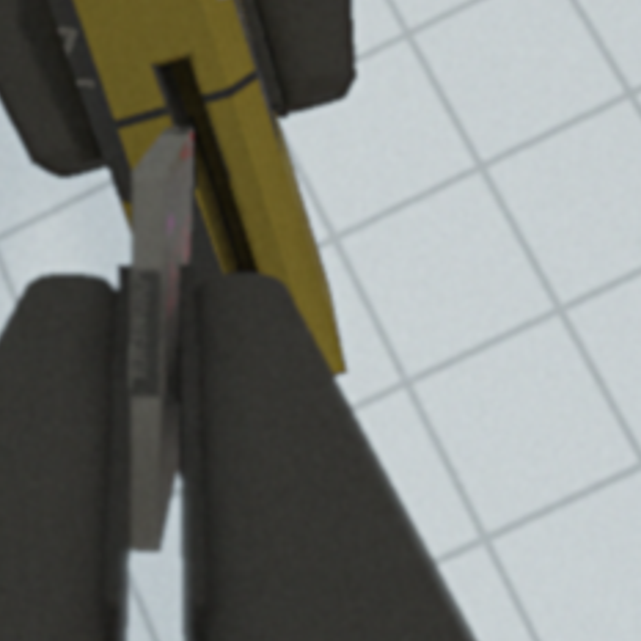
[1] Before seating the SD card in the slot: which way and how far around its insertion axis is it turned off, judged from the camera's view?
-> clockwise 17°
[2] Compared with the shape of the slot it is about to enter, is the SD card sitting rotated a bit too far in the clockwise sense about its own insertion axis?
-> Yes
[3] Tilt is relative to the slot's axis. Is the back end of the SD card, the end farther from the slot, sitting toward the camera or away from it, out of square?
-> Toward the camera
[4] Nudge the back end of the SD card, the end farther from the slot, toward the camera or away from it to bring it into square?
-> Away from it
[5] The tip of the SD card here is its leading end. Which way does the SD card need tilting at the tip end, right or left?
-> Left
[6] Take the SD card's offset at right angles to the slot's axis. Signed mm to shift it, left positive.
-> -3.5 mm
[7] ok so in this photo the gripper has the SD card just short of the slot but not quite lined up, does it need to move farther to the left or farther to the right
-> farther to the right
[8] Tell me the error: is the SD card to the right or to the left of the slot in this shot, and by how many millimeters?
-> To the left, 3.5 millimeters
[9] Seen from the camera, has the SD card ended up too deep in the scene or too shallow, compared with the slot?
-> Too deep
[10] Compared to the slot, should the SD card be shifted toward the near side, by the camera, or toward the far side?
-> Toward the near side, 4.4 mm.
